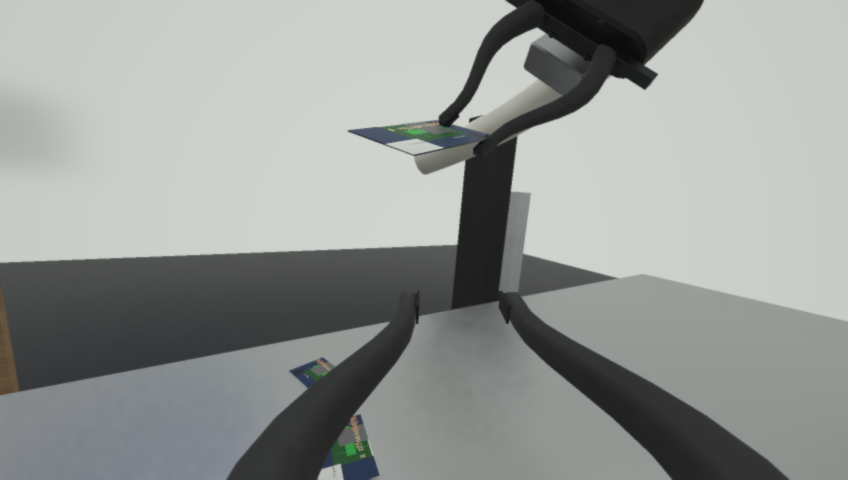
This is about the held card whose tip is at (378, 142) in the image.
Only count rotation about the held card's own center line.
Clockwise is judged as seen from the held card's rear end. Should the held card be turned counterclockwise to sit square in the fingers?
Yes
